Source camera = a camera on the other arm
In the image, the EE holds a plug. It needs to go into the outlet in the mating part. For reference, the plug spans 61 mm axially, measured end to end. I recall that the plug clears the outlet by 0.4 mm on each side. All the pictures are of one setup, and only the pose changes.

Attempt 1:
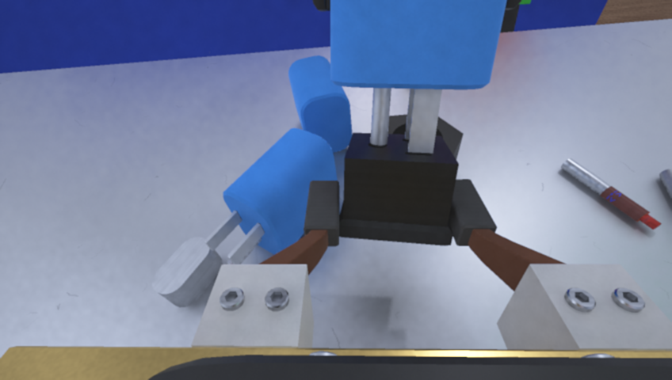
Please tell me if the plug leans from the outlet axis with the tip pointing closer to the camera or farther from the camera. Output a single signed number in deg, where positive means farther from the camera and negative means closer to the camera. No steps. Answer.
0
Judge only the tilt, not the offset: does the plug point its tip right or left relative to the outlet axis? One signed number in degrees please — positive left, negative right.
0
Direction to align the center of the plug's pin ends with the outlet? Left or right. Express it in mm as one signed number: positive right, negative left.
-0.3
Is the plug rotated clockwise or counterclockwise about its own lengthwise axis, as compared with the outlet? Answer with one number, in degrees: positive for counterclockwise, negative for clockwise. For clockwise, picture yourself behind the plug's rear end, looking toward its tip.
0

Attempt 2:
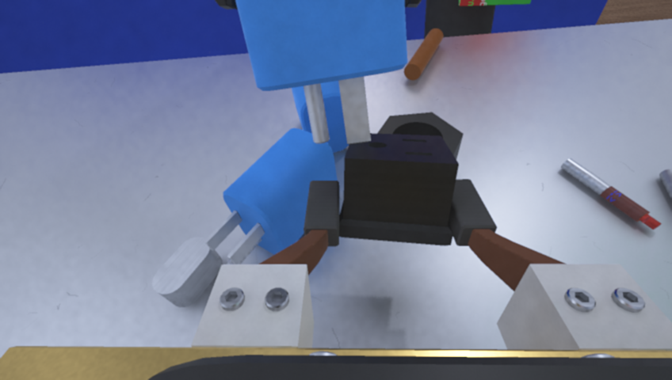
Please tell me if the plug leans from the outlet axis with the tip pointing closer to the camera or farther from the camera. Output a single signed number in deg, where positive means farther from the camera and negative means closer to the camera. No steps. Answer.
0
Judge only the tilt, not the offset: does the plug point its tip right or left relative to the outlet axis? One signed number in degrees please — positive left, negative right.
-9
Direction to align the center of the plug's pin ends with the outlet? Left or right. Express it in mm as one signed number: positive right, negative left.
16.2
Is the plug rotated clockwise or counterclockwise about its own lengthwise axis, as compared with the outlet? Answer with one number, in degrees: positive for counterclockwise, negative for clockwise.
4

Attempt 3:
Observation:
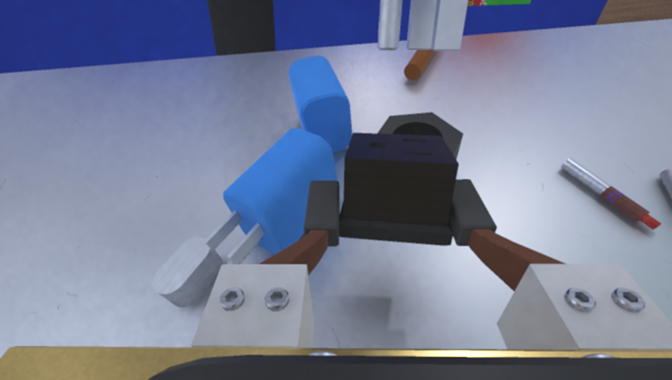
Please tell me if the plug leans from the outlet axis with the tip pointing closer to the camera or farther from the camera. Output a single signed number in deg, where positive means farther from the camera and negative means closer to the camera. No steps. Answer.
0
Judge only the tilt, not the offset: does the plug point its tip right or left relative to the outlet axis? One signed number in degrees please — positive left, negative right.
0
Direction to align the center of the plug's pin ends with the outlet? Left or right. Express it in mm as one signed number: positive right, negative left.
-0.9
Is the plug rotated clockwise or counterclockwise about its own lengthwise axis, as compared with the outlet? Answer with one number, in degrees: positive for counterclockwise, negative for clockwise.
21

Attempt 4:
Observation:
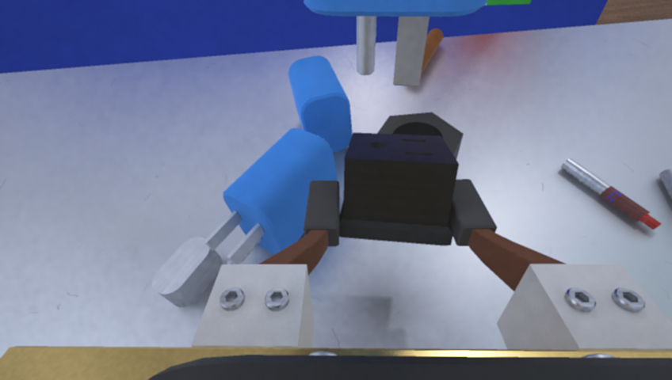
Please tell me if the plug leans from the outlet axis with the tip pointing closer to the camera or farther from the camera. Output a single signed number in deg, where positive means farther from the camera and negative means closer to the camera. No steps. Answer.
19
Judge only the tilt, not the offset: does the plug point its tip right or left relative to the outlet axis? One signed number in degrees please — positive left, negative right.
0
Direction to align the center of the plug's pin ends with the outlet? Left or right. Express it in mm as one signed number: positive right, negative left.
4.6
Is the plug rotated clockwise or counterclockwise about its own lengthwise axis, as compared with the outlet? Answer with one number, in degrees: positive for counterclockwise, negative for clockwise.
-4

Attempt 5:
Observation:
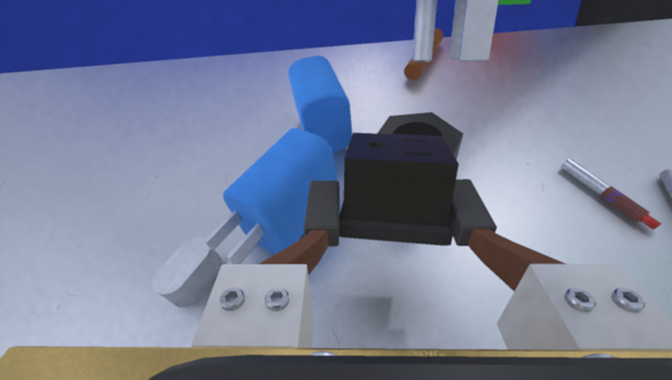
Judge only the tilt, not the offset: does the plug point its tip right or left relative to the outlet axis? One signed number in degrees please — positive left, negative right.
-2
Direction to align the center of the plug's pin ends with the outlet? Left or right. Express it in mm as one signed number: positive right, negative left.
-9.7
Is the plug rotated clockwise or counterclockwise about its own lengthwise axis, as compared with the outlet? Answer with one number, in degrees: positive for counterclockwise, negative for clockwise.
-1

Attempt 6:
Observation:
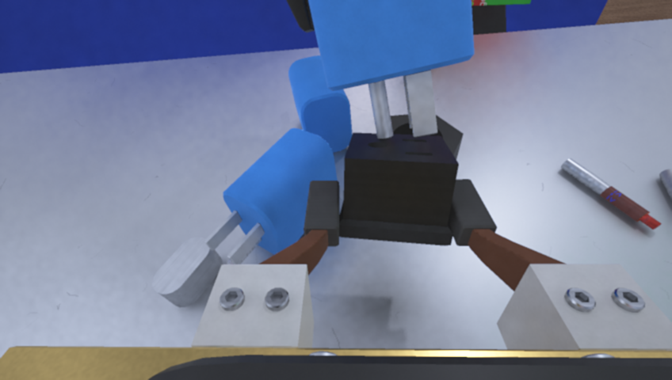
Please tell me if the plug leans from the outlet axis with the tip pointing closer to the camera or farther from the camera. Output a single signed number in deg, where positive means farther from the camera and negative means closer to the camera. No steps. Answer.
-2
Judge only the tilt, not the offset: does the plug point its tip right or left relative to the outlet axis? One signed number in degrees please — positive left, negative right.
-14
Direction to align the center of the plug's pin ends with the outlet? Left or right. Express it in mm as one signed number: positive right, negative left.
-1.7
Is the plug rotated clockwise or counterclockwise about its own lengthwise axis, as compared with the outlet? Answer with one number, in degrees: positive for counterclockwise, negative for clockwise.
0

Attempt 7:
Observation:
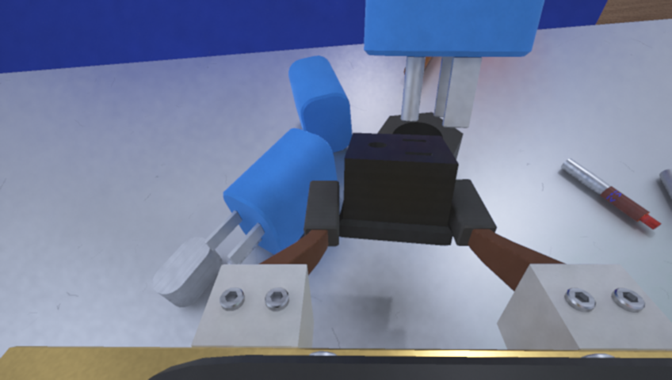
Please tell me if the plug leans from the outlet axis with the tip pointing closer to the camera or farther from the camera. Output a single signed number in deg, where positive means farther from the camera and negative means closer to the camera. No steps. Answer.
0
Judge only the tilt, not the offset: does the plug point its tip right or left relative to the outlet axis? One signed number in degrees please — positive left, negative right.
0
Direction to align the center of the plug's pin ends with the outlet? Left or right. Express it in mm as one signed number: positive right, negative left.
-8.1
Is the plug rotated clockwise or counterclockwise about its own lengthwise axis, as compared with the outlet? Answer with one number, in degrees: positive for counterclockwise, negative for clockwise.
2

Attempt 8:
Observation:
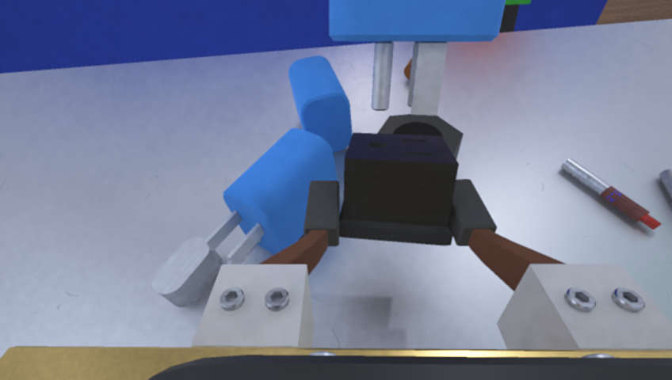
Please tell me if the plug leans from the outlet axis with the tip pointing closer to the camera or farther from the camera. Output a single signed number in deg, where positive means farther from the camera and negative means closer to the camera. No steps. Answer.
0
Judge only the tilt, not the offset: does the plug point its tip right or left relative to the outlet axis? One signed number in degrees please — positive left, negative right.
0
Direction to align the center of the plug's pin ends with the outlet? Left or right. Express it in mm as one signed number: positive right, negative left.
0.0
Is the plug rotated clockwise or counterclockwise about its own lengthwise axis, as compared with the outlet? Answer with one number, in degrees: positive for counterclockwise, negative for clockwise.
0
